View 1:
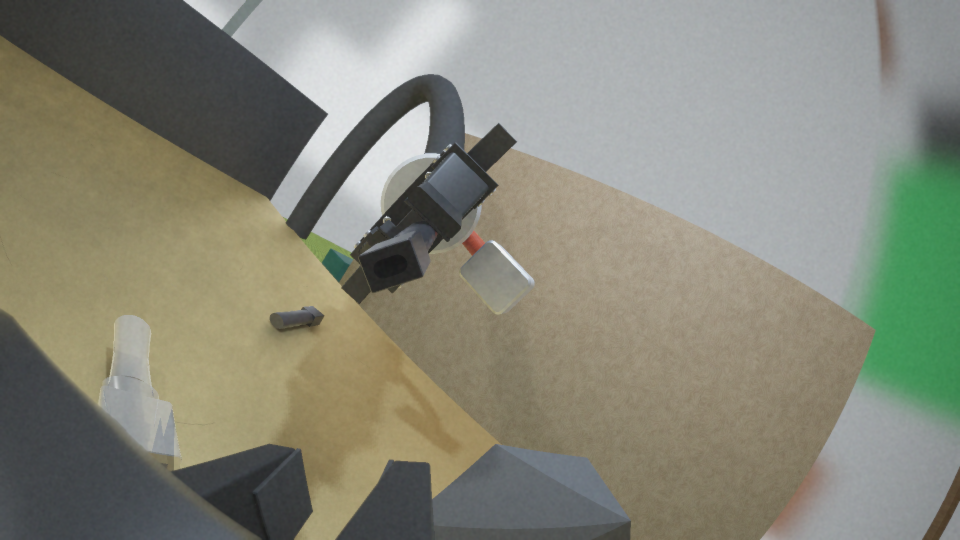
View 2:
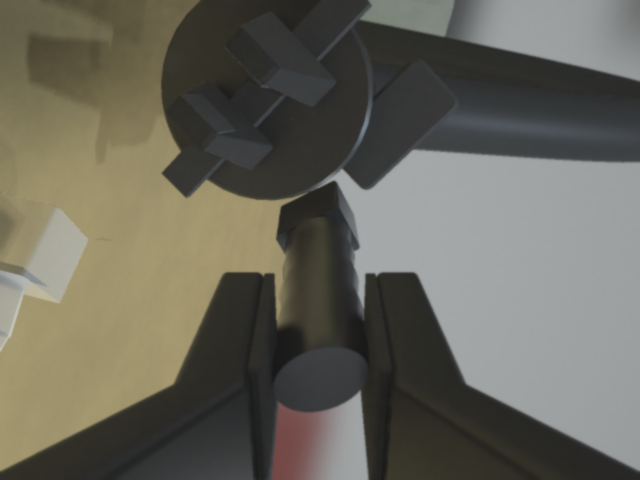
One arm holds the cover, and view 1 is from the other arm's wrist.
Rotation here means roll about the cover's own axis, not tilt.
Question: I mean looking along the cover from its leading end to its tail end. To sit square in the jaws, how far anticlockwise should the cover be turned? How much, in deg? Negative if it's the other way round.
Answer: 27
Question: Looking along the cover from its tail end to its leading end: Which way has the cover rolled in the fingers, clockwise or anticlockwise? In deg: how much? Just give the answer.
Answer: Anticlockwise, 27°
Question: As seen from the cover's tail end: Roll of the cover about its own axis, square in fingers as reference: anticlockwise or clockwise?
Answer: Anticlockwise
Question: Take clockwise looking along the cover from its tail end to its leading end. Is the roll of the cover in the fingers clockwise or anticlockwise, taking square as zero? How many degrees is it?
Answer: Anticlockwise, 27°
